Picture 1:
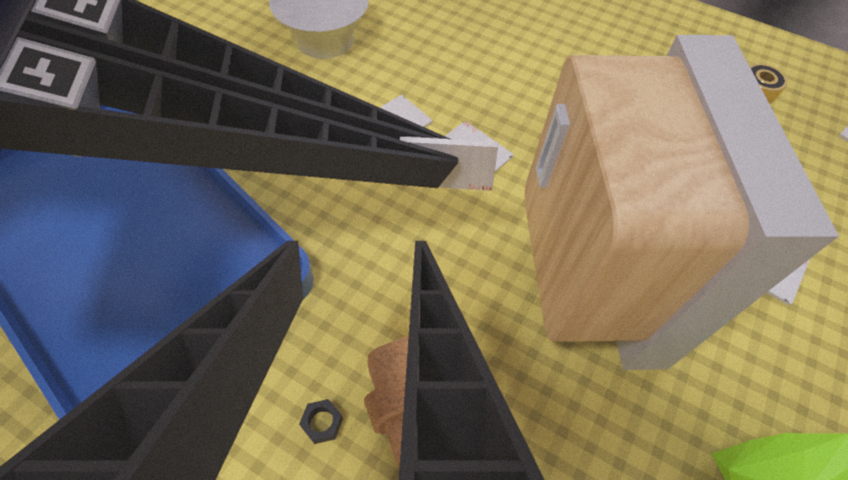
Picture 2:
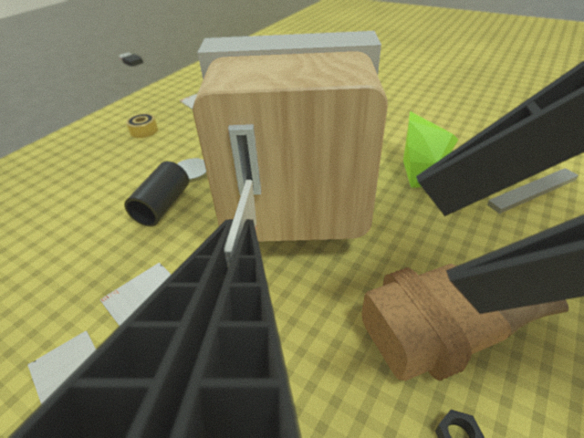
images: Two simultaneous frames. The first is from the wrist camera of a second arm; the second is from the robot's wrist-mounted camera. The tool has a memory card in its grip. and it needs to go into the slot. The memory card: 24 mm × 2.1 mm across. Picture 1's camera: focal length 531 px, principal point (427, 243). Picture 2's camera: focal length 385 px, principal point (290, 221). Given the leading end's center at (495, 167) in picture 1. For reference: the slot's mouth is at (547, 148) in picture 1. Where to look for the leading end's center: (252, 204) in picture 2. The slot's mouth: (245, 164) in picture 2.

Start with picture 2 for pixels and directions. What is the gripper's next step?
Tilt the memory card's rear end 6 degrees to the right and 5 degrees nearer to the camera, pivoting on its leading end. Twist it 2 degrees anticlockwise, as seen from its rear end. Move the memory card 4.4 mm to the left and 5.7 mm nearer to the camera. Then slide it straight in.
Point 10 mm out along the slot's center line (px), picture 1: (517, 147)
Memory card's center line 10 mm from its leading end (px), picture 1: (465, 166)
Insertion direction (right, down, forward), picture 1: [1.00, -0.01, 0.05]
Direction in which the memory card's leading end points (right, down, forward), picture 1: [1.00, 0.07, -0.07]
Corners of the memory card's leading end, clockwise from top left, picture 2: (246, 179), (252, 180), (257, 227), (251, 226)
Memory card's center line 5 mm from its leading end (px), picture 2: (249, 214)
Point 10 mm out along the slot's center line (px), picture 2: (243, 179)
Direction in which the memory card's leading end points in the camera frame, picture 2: [0.12, -0.72, 0.68]
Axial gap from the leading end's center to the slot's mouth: 16.9 mm
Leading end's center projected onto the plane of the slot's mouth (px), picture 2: (255, 177)
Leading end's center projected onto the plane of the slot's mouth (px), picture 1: (544, 167)
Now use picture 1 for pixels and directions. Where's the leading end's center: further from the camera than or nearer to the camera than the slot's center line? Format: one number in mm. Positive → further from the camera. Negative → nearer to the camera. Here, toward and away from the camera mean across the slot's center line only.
2.9
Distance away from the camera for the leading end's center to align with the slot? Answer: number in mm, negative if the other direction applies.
-2.9
